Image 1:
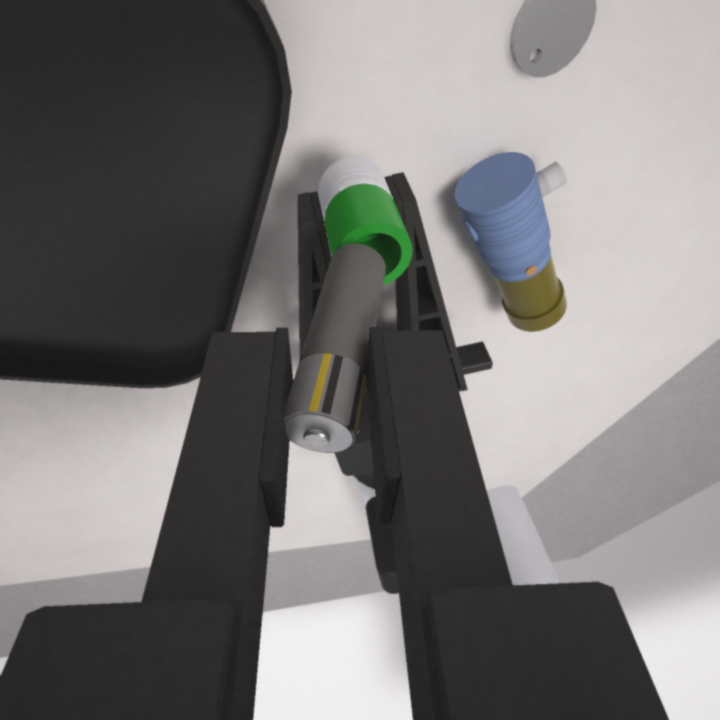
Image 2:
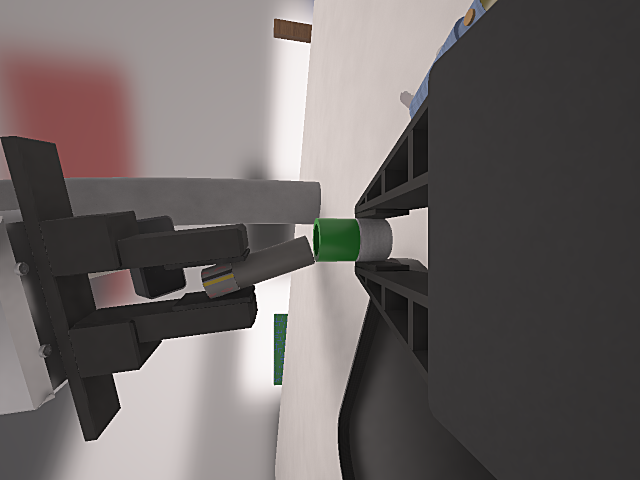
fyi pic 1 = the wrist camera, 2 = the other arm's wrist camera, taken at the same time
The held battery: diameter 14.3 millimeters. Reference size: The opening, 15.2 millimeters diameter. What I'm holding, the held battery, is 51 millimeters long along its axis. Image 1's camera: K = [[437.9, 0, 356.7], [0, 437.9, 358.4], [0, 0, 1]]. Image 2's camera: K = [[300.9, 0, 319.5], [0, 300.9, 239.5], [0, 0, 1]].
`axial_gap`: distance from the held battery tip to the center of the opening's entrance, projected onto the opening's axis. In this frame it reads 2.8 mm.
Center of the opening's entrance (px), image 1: (373, 257)
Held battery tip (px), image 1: (358, 266)
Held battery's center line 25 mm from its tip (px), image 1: (341, 336)
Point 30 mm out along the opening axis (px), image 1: (400, 342)
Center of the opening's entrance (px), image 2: (316, 240)
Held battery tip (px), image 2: (310, 249)
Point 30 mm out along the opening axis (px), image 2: (251, 240)
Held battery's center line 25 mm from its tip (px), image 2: (259, 266)
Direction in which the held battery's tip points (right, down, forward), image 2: [0.94, -0.31, 0.11]
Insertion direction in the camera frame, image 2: [0.98, 0.00, 0.18]
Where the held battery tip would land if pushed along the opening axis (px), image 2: (316, 249)
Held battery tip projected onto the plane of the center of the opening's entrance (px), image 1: (356, 259)
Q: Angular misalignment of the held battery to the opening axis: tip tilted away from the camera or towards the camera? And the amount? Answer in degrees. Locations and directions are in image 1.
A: Away, 6°
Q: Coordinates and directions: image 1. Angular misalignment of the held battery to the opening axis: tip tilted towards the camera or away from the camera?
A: Away
